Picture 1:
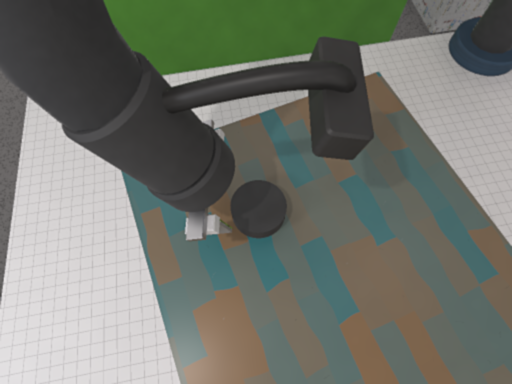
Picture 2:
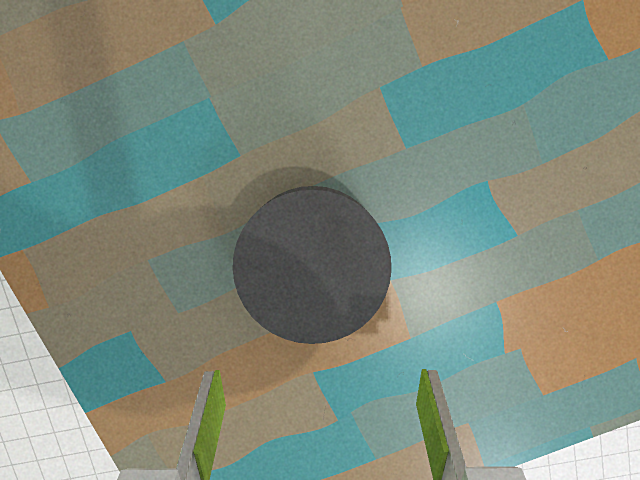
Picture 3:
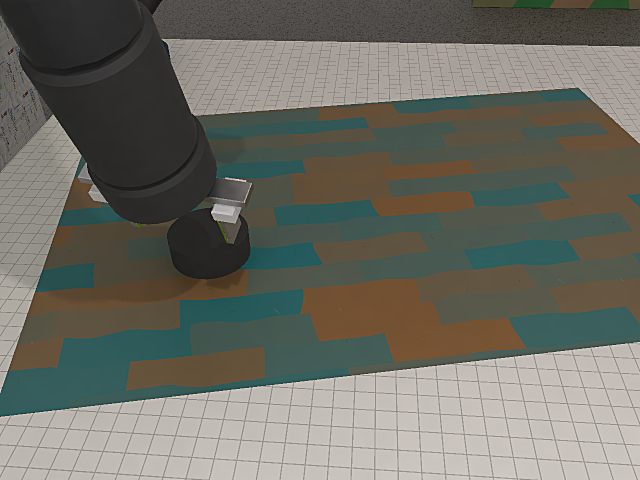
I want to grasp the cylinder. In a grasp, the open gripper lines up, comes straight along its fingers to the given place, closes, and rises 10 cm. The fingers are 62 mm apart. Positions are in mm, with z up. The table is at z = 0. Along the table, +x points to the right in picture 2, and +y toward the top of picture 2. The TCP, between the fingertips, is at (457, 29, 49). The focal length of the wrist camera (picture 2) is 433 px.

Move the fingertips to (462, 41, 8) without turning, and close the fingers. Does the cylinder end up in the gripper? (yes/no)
no

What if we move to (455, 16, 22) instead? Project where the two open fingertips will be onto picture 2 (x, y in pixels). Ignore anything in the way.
(235, 381) and (396, 380)

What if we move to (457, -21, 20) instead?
(244, 461) and (396, 460)
